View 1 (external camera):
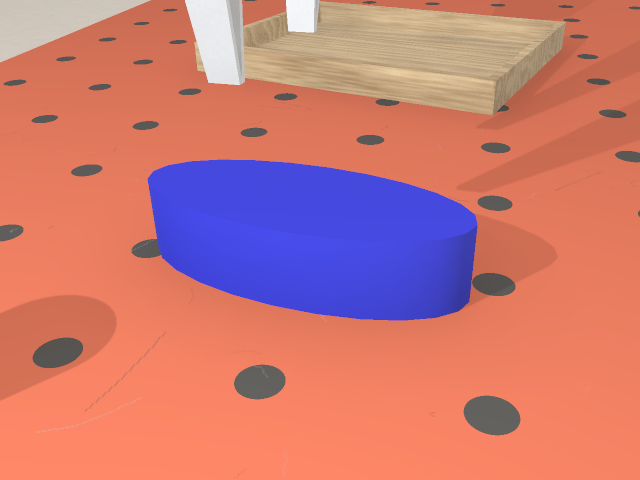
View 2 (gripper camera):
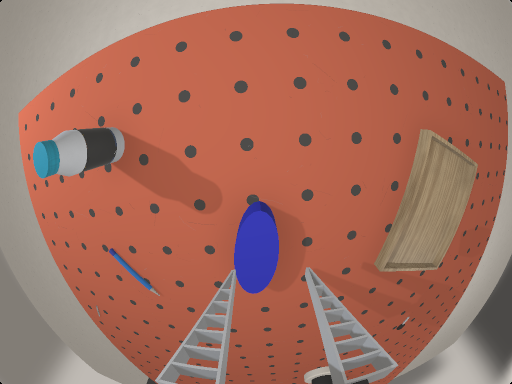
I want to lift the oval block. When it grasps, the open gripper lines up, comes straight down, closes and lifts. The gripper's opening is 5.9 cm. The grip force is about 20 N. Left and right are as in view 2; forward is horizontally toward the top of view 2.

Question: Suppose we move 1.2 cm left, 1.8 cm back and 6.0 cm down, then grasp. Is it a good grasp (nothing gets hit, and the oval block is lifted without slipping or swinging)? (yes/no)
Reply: yes

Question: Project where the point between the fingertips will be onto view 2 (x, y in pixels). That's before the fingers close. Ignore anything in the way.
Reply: (257, 251)

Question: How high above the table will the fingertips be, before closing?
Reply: 0.6 cm
